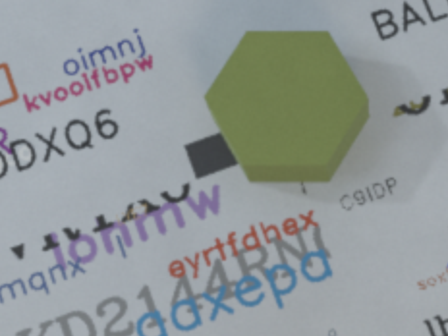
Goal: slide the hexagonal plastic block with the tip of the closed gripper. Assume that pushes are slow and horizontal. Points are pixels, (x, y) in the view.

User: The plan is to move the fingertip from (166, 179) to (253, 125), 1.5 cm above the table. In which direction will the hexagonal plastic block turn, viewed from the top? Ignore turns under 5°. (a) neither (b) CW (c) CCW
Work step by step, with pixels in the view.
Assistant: In the view, it goes mostly right.
The center of mass is at (288, 107). Projected to the push's height, it's at (287, 103).
The push's line passes through the center of mass.
Pushing right, through the center of mass, slides it with almost no turn.
Answer: a
